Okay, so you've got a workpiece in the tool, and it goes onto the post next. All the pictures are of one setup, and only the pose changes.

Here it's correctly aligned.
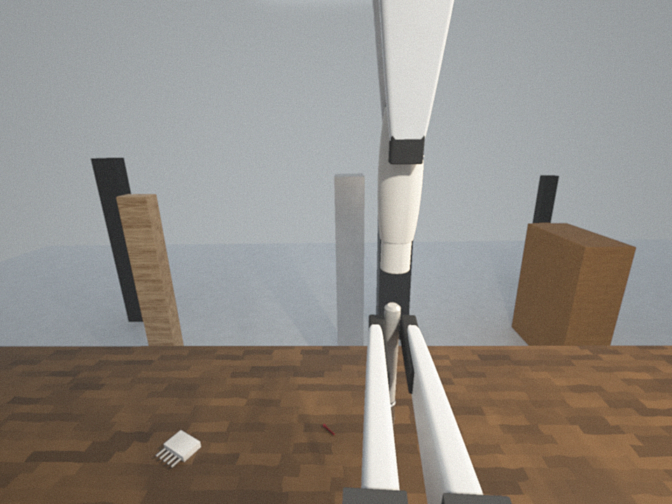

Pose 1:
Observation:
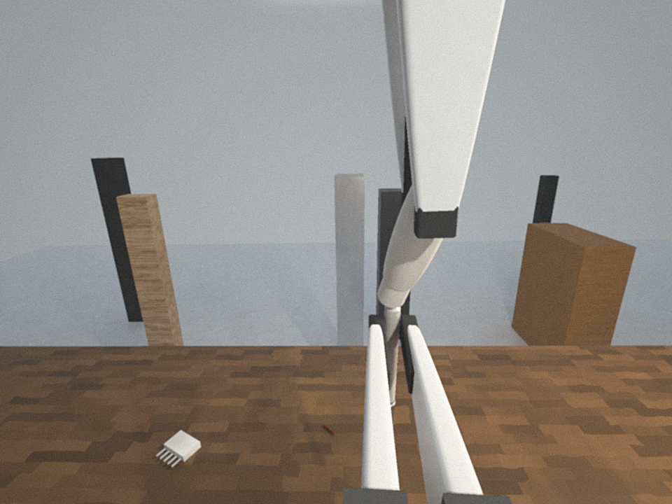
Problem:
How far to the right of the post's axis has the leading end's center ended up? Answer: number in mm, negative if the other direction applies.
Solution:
-1.2

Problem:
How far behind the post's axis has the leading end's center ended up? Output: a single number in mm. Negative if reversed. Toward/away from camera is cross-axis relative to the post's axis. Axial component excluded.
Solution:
-1.0

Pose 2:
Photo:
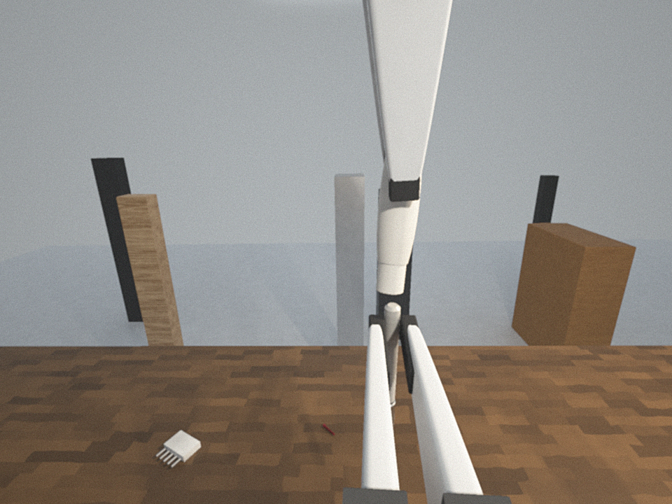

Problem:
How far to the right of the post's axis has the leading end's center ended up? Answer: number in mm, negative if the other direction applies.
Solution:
-2.2

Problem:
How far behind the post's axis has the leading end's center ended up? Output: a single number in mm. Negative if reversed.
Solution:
+4.0

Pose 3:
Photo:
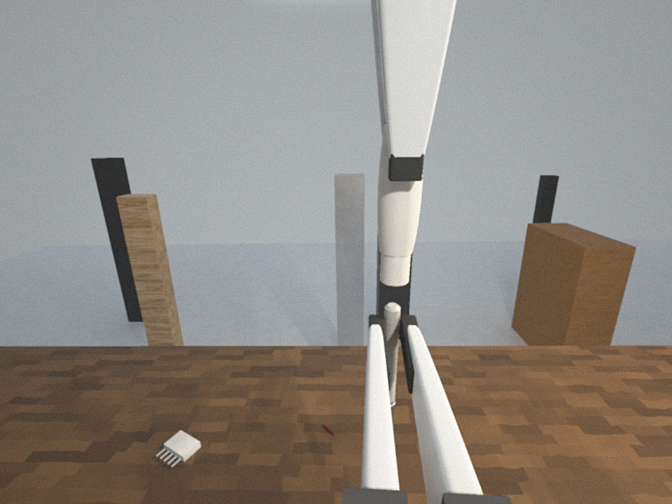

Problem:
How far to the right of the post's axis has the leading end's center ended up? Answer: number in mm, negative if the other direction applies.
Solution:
0.0

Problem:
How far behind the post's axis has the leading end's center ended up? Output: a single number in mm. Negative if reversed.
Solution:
0.0

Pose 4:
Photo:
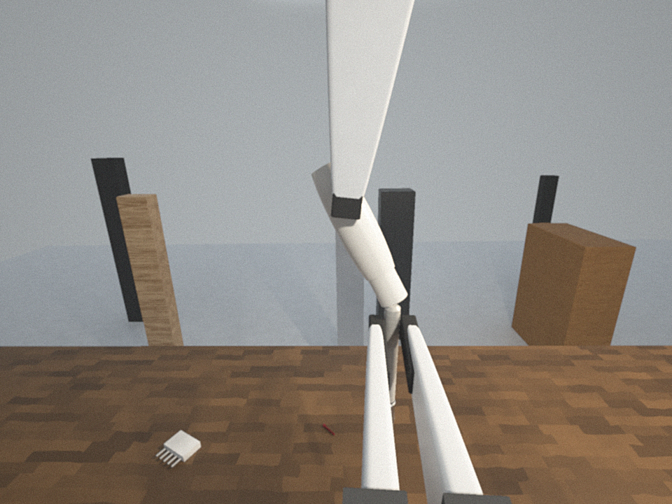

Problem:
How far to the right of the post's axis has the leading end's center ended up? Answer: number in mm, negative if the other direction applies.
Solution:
+0.7

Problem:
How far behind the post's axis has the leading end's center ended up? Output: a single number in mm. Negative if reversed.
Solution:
-4.5

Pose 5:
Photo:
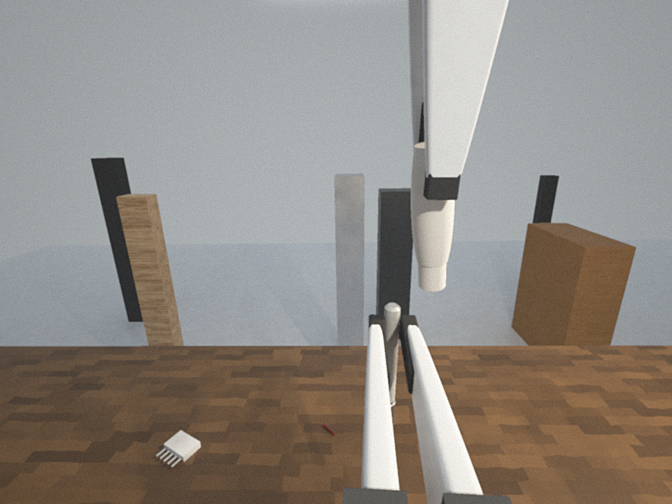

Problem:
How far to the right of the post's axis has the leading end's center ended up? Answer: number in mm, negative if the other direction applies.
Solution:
+19.8

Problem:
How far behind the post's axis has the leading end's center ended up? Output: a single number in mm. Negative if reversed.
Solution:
+15.7

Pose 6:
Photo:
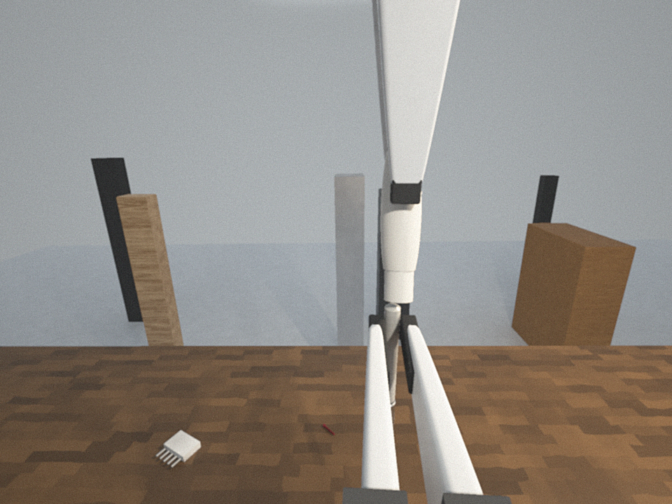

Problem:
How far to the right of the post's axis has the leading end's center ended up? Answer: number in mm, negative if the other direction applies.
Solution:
+2.7

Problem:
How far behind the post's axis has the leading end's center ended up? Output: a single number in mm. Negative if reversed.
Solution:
-3.3

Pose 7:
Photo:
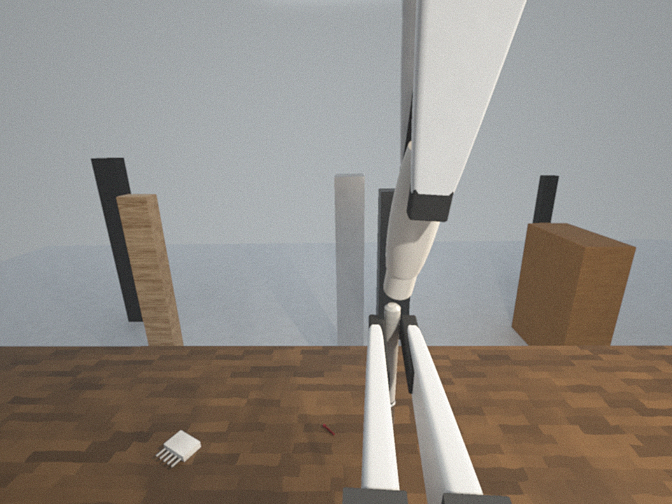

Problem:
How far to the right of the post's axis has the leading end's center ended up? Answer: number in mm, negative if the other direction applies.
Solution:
+2.1

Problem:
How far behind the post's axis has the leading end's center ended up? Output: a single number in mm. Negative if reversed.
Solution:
-4.4
